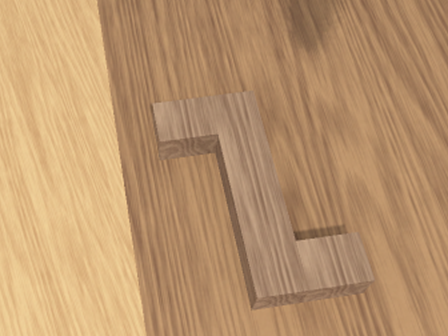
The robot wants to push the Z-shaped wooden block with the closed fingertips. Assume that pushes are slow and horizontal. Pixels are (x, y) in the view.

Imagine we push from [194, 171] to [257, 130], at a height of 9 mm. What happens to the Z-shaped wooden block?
It slides, and turns clockwise by about 25° (seen from above).

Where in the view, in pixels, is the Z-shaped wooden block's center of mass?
[252, 193]
